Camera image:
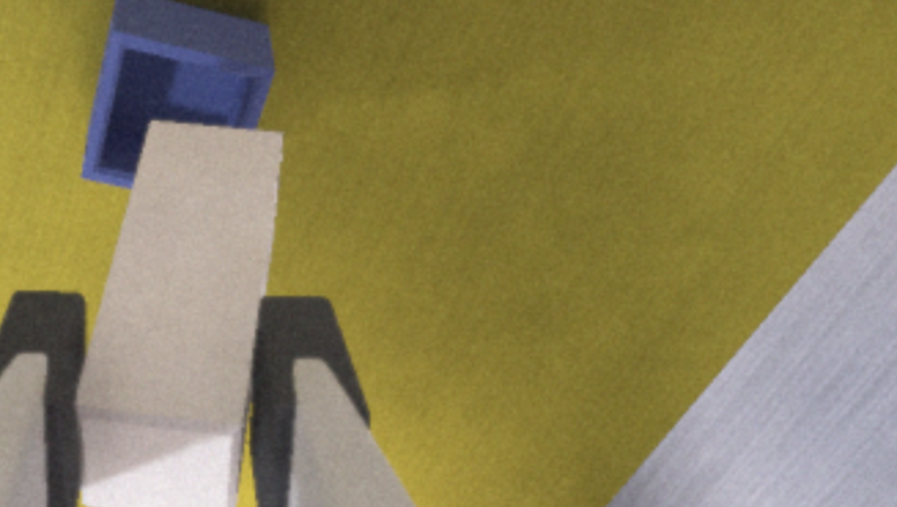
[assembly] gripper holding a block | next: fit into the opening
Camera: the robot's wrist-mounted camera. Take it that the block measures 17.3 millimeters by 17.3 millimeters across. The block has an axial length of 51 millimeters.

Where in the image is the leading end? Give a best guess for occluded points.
x=215, y=176
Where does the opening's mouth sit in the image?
x=174, y=126
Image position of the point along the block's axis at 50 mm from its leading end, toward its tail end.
x=158, y=462
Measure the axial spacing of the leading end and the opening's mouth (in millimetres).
9.4 mm
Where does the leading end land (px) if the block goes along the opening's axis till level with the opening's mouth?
x=213, y=144
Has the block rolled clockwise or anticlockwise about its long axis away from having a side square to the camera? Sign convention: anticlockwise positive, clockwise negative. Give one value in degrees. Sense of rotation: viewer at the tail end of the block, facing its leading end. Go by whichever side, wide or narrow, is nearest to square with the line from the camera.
7
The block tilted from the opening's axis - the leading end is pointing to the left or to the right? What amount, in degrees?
Right, 8°
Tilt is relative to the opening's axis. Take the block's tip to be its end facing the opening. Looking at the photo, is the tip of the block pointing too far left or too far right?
It's pointing too far right.
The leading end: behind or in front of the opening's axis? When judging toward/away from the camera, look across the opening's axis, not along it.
Behind
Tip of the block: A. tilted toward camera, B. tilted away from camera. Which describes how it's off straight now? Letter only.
A
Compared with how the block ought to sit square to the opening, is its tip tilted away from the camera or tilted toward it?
Toward it
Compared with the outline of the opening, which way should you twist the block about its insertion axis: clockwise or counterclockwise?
Twist it clockwise.
